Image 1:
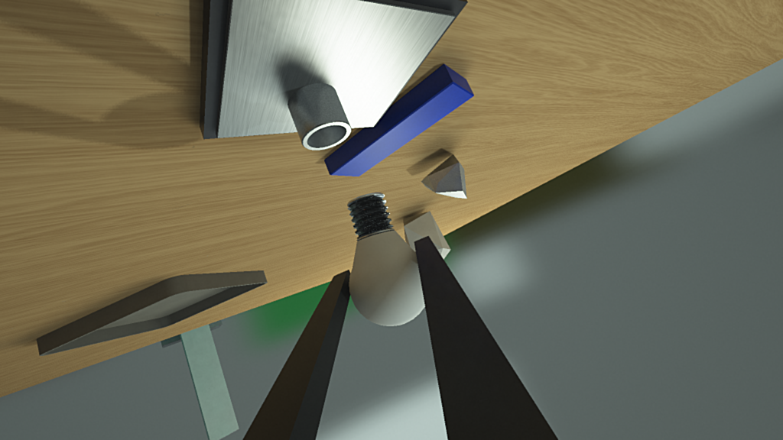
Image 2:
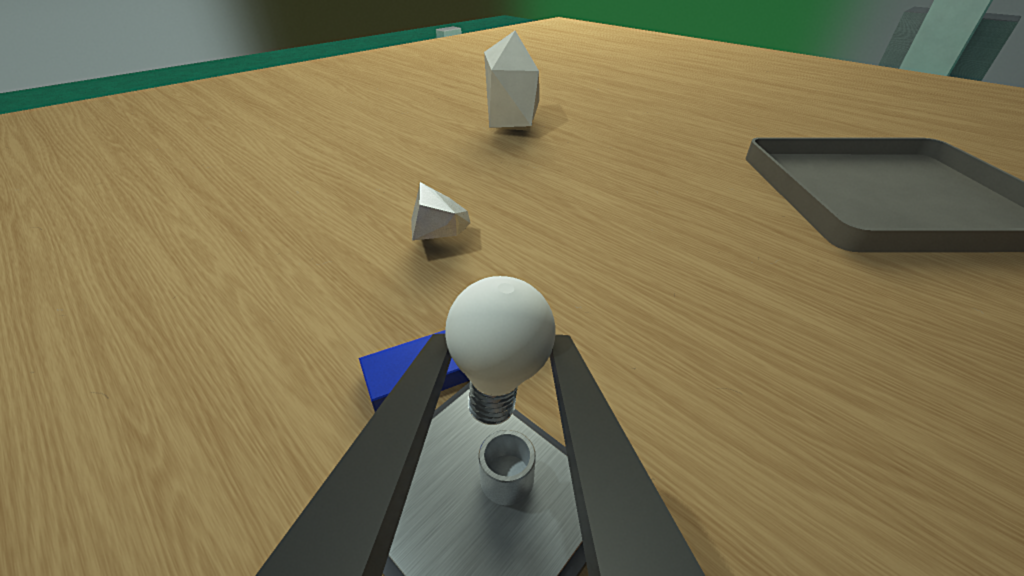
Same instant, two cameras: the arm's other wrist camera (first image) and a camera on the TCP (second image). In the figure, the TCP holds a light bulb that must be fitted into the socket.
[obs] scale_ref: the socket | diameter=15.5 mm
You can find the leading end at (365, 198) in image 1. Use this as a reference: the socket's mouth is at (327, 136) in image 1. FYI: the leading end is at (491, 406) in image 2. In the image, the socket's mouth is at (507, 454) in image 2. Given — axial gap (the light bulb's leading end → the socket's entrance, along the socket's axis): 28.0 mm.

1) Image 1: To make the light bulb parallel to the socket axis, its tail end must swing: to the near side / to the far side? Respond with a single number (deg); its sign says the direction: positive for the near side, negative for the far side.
+3

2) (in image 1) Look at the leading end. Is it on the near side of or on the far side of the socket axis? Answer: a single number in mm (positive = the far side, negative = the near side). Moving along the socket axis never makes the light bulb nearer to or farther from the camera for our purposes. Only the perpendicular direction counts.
-1.9

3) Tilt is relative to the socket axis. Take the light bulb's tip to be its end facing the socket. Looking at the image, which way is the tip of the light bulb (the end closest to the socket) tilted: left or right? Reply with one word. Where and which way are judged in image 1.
right

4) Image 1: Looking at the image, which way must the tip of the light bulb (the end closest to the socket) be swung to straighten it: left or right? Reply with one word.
left

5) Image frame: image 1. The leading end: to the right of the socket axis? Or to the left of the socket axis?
right

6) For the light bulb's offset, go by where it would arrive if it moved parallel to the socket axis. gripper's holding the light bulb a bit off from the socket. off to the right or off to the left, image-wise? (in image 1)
to the right
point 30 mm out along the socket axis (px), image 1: (356, 209)
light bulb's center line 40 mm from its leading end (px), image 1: (397, 310)
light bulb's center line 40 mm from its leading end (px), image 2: (504, 302)
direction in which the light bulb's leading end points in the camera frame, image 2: [-0.11, 0.79, 0.61]
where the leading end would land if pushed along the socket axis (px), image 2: (493, 456)
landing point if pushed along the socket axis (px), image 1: (337, 130)

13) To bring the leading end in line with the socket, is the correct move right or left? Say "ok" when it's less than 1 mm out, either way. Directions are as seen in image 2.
right

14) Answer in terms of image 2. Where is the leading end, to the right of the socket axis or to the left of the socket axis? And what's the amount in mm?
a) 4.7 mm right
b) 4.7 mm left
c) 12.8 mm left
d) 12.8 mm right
b

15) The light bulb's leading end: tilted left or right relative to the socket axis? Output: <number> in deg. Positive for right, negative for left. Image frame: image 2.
-6

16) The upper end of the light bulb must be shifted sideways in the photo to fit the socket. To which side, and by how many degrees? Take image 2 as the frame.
Left, 6°
